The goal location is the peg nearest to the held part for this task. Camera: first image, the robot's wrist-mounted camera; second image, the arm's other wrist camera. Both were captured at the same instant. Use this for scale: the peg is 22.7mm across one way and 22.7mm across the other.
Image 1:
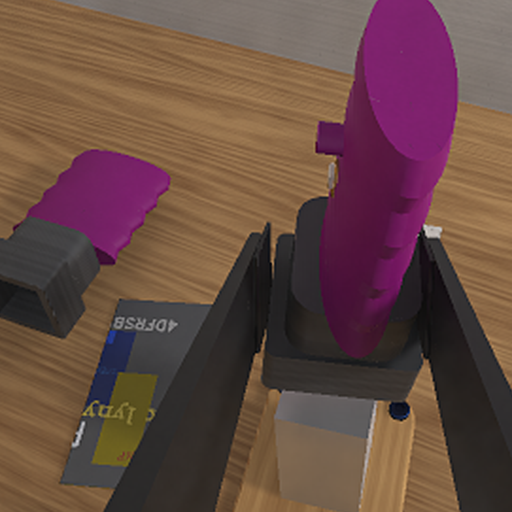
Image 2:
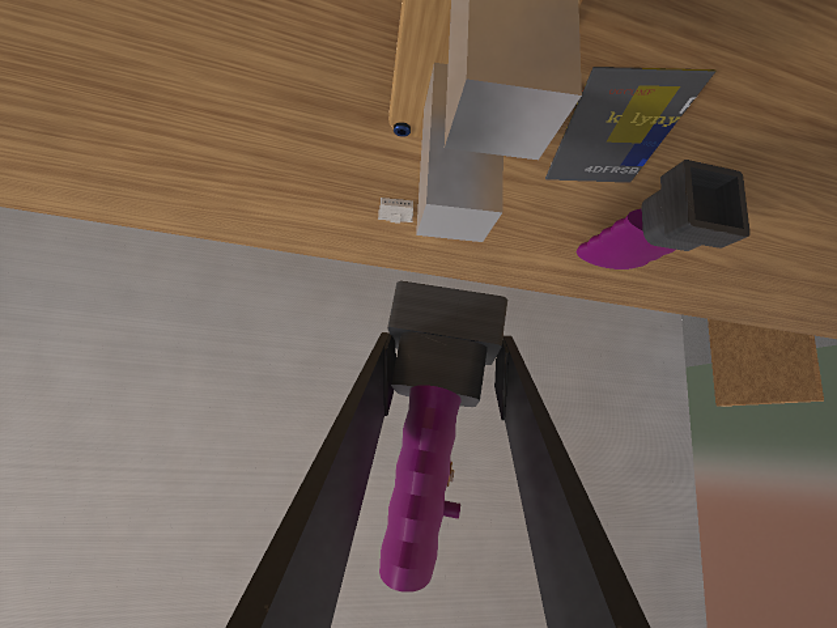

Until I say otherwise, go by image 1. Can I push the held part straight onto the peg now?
No. Tilt the held part's tail end 7° left, pivoting on its leading end. Roll it 11° clockwise, as seen from its tail end. Move the held part 0.8 mm left and 1.8 mm to the far side. Then push it straight on.
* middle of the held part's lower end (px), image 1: [336, 331]
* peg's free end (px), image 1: [330, 386]
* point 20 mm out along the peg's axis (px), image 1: [332, 341]
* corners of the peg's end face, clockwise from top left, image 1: [297, 339], [383, 356], [367, 439], [274, 418]
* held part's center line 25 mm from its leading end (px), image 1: [355, 262]
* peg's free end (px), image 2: [456, 224]
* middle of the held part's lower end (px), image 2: [450, 304]
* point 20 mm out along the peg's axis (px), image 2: [454, 285]
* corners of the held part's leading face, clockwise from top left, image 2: [395, 279], [509, 296], [496, 326], [404, 311]
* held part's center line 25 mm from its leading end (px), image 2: [437, 388]
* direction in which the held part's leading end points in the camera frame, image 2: [0.18, -0.95, 0.27]
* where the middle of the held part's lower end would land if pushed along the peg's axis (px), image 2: [454, 222]
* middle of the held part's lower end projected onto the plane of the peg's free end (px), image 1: [333, 393]
